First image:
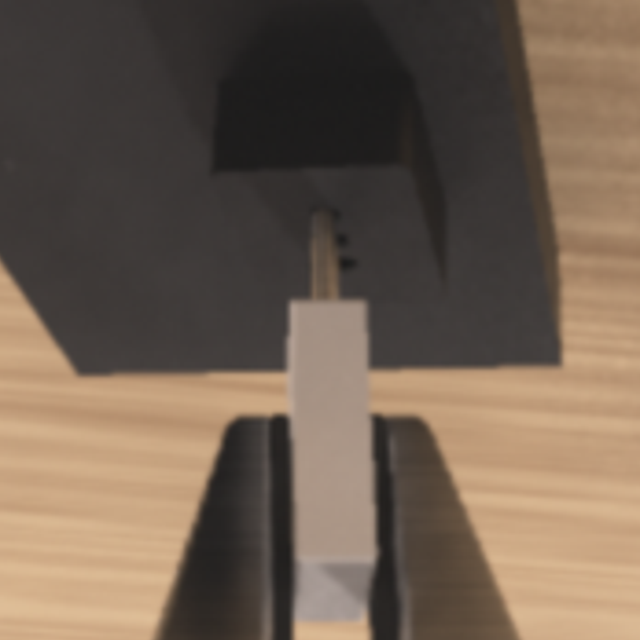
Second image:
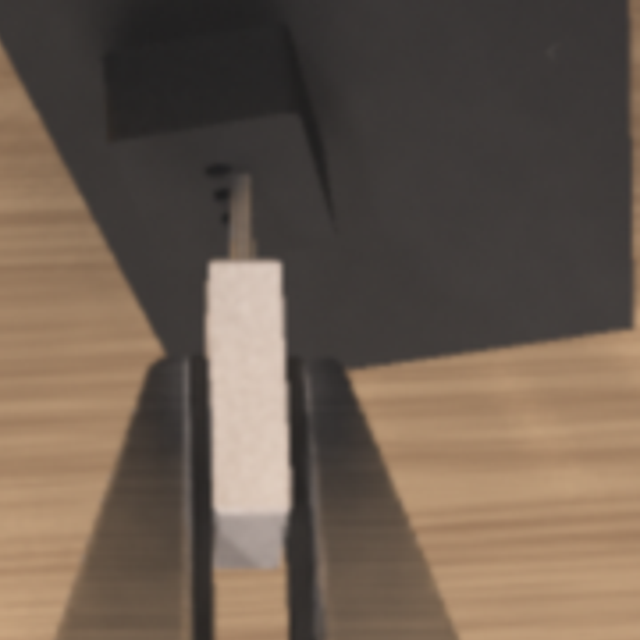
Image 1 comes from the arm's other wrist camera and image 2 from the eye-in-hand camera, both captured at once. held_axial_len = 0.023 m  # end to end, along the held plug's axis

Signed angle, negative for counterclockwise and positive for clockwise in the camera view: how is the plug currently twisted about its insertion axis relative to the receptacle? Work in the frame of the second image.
11.9°

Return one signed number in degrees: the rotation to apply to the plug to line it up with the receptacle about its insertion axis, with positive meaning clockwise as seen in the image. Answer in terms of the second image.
-11.9

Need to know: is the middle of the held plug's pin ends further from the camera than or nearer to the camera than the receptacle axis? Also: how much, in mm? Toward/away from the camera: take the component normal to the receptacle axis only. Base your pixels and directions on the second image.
0.6 mm further

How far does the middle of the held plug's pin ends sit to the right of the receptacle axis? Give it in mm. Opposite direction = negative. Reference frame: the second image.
0.7
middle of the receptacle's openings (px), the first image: (333, 241)
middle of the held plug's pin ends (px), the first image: (322, 239)
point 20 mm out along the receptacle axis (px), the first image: (320, 542)
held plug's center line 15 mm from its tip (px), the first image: (328, 460)
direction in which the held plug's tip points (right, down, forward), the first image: [0.00, -0.81, 0.59]
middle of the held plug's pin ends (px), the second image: (239, 202)
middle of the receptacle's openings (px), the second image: (227, 196)
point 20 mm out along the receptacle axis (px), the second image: (257, 484)
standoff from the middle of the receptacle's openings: 0.2 mm
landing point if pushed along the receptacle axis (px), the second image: (238, 199)
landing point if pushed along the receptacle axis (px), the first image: (322, 236)
